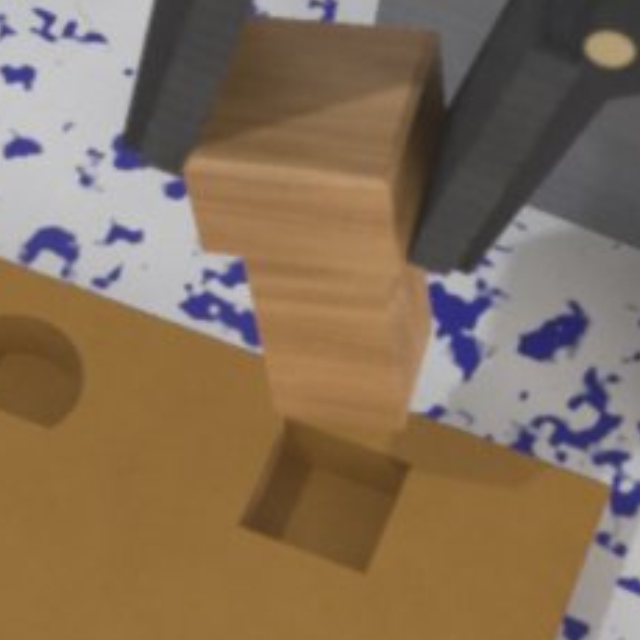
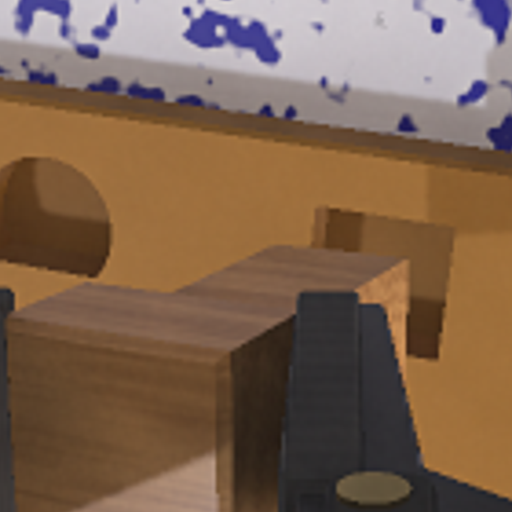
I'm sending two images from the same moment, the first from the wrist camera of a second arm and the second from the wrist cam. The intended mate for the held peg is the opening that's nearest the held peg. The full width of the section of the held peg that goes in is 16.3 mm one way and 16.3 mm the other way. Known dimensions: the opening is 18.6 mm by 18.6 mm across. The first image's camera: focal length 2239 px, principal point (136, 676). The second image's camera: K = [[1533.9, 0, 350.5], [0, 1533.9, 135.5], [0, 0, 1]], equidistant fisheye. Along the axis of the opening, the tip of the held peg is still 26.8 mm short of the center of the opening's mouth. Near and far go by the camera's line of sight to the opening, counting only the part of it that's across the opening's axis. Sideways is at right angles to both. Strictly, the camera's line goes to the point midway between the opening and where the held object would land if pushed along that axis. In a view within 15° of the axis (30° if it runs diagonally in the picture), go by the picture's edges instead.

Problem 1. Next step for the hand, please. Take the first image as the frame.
Swing the held peg's rear end 13.1 deg right and 2.4 deg closer to the camera, pivoting on its leading end. Roll it 6.5 deg clockwise, as seen from its rear end. Move the held peg 3 mm closer to the camera. Then guide it straight in.
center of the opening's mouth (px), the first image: (325, 494)
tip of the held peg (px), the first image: (354, 371)
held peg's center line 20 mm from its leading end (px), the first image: (338, 270)
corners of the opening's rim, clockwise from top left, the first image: (286, 417), (412, 464), (365, 574), (237, 525)
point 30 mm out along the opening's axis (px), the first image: (352, 379)
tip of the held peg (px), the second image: (340, 320)
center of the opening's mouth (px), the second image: (377, 284)
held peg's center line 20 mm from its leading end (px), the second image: (262, 368)
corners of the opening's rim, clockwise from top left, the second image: (315, 205), (456, 227), (437, 361), (301, 338)
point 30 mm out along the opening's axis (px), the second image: (336, 356)
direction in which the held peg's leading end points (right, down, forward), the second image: [0.39, -0.14, 0.91]
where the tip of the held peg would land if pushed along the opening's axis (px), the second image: (376, 259)
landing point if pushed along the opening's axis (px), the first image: (330, 474)
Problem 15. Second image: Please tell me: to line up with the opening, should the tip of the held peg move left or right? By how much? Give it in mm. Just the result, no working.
2 mm right
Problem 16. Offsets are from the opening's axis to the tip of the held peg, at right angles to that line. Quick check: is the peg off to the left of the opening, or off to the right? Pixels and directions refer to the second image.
It's off to the left.
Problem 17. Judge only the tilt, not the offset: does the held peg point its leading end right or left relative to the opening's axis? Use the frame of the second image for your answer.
right
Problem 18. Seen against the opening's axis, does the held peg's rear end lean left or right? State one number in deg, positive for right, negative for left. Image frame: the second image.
-12.4
